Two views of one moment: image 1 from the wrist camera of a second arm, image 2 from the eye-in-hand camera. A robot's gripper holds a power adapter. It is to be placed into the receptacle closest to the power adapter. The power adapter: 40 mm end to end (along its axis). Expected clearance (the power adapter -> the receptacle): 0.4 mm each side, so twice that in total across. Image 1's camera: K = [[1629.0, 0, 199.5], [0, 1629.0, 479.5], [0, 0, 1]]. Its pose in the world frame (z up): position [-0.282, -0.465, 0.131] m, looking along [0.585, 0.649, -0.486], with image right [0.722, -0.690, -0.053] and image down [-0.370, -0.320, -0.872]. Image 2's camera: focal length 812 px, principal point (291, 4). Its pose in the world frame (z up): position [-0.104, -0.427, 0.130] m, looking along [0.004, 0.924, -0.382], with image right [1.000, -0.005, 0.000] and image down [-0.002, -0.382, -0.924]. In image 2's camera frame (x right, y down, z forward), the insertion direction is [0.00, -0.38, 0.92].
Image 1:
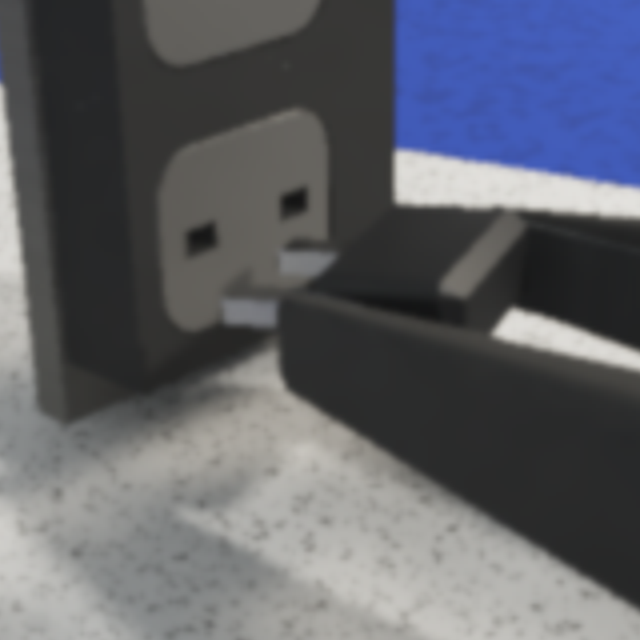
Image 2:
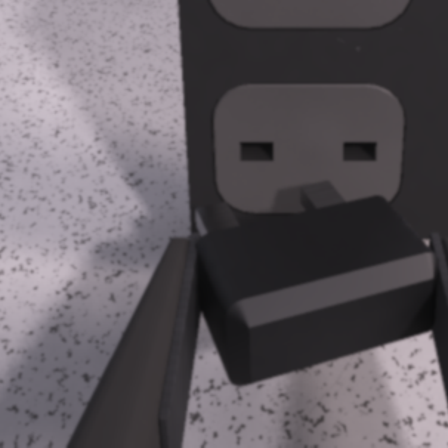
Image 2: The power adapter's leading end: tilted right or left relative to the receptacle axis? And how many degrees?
Left, 21°

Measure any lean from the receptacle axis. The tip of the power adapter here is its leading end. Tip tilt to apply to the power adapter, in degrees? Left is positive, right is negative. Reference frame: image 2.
-21°

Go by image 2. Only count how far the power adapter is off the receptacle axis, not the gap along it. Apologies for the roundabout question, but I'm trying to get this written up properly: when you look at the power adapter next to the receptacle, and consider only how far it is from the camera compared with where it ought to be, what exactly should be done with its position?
Move it closer to the camera

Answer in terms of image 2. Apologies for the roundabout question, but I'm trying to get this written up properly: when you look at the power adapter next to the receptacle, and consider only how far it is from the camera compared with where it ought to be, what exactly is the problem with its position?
It's too far from the camera

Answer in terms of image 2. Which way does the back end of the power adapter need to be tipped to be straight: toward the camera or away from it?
The back end needs to be tipped away from the camera.

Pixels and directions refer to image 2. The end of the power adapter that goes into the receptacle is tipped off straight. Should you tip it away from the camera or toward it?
toward
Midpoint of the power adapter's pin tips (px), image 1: (257, 278)
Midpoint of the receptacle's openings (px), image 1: (248, 221)
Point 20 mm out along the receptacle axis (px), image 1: (336, 248)
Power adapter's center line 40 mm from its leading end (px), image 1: (497, 294)
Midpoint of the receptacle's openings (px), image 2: (308, 151)
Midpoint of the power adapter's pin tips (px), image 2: (263, 201)
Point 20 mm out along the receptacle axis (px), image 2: (310, 209)
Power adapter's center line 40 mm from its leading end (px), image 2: (344, 329)
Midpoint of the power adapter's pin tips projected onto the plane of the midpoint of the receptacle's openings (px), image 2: (264, 169)
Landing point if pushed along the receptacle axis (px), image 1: (210, 262)
